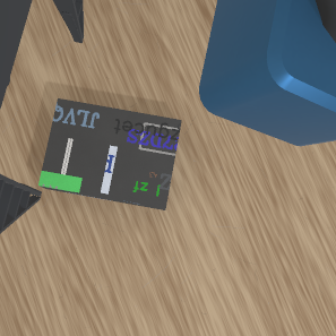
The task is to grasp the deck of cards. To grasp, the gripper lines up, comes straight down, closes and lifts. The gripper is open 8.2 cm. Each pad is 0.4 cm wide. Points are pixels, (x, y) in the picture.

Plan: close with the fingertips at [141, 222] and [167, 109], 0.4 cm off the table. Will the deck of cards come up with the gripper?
Yes
